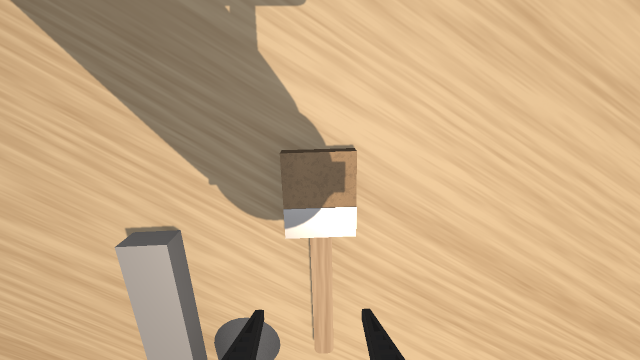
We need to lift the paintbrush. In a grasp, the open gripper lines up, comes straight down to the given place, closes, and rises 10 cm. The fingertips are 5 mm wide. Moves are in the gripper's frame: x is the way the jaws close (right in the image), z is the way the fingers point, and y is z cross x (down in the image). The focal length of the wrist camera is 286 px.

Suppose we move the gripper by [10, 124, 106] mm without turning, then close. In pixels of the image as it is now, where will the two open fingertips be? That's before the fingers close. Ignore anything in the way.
[299, 336] and [346, 335]

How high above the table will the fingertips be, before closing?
9 mm

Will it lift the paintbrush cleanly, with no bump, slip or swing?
Yes
